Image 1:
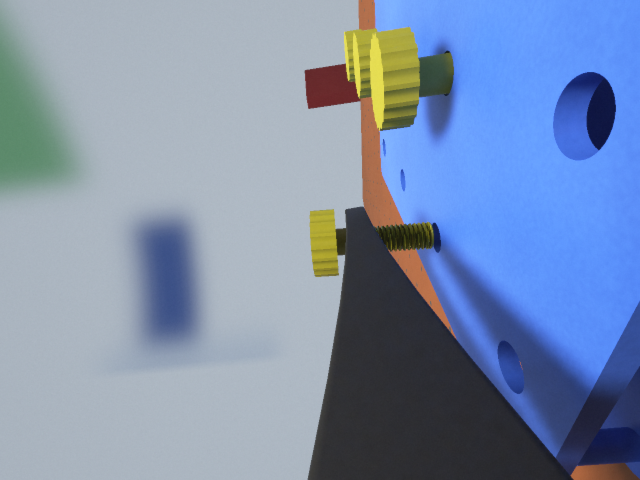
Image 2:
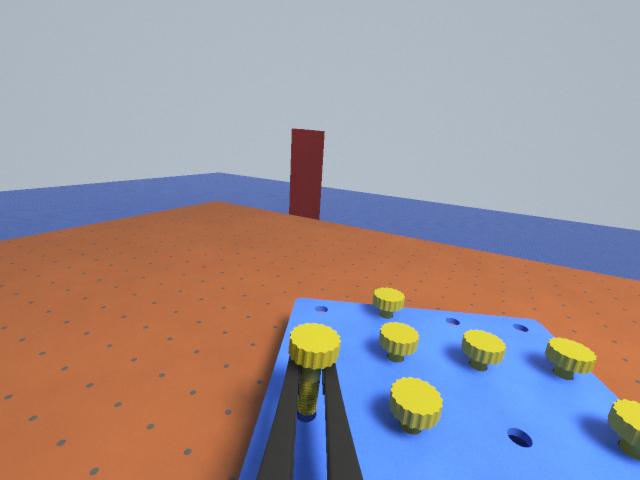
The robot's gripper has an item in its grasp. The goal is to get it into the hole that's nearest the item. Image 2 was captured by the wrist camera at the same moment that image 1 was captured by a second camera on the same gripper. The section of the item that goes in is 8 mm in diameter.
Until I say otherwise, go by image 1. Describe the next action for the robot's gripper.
Tilt the item's tail end 3° down in the image, pivoting on its tip. Shift the item 0.8 mm down in the image and 1.1 mm closer to the camera. Then slide it straight in.
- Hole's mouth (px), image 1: [435, 237]
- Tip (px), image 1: [430, 235]
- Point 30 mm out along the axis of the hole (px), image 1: [329, 250]
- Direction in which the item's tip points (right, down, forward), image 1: [1.00, -0.07, -0.05]
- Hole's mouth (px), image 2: [305, 413]
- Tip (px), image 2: [306, 408]
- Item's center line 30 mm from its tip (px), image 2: [314, 344]
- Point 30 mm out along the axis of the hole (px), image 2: [309, 349]
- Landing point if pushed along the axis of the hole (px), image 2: [306, 410]
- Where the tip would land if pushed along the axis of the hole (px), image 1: [434, 234]
